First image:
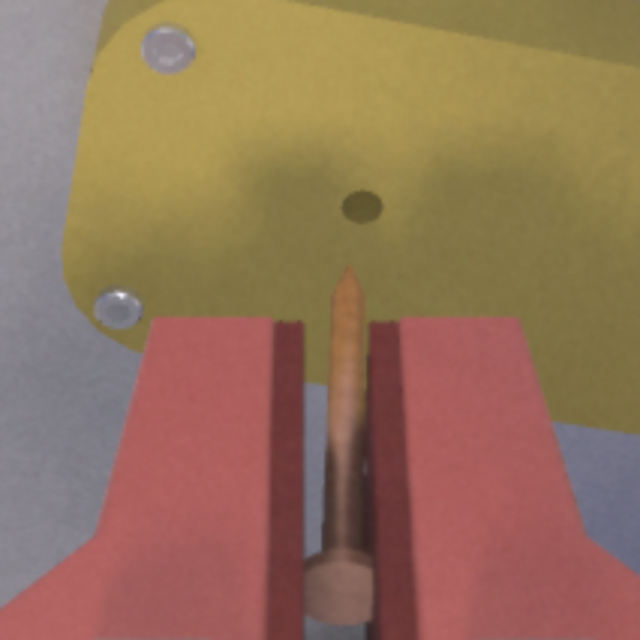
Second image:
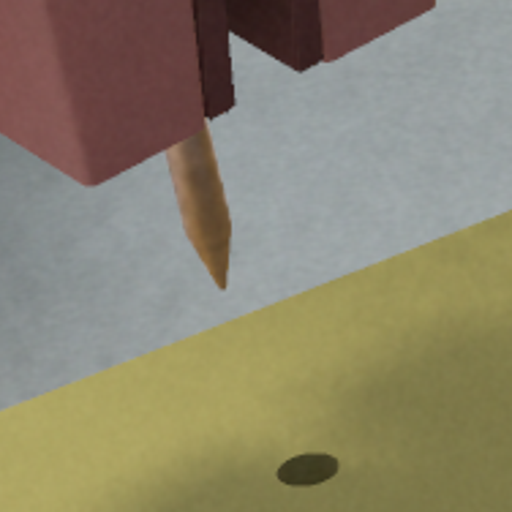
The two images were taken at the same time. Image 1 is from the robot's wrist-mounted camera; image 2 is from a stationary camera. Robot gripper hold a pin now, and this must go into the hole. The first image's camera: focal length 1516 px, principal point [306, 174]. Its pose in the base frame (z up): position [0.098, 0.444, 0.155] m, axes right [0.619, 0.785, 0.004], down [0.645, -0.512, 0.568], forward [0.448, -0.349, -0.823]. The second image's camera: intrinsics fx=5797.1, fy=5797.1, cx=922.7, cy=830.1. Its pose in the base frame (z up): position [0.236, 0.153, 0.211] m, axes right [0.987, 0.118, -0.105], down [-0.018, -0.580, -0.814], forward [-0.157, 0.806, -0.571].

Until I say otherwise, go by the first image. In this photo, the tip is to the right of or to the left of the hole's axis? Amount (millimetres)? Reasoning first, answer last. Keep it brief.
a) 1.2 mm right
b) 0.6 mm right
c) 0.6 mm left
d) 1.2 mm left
Tip at [349, 266], hole at [362, 207]
Gap along the axis ≈ 10.8 mm
Pushed straight in, it lands at [345, 182]
Its miss has a component of 15.3 px left
Scale that way ≈ 12.55 px/mm
Offset = 15.3 / 12.55 = 1.2 mm
=> d

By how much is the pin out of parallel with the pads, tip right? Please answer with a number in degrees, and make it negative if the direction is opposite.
2

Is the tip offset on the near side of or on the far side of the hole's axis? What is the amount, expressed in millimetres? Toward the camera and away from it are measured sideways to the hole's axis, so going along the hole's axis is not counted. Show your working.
The first image: tip at [349, 266], hole at [362, 207]
The second image: tip at [223, 288], hole at [308, 469]
Let g be the gap along the axis, d the offset away from the first image's camera, and s the offset to the right in the first image
s ≈ -1.2 mm
In the first image it looks 4.3 mm out along the axis: 0.59 g + 0.81 d + 0.01 s = 4.3
In the second image it looks 9.9 mm out along the axis: 0.86 g - 0.4 d + 0.31 s = 9.9
Solving: g = 10.8 mm, d = -2.5 mm
=> near side, 2.5 mm

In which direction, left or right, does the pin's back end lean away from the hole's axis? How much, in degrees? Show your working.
Tip at [349, 266]
30 mm back along its center line: [341, 589]
If it were straight, that would be at [363, 589]
The difference has a component of 22.6 px left
At about 17.5 px/mm, that's 22.6 / 17.5 = 1.3 mm
Its back end leans asin(1.3 / 30) = 2° that way, so its tip points right
=> left, 2 degrees

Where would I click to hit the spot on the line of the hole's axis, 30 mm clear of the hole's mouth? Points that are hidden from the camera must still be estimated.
[378, 481]

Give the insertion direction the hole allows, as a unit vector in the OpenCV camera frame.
[0.00, -0.57, 0.82]

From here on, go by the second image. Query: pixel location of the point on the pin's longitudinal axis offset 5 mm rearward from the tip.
[202, 205]

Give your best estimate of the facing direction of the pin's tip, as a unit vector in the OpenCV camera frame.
[0.13, 0.79, 0.60]

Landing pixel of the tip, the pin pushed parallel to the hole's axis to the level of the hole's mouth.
[258, 466]
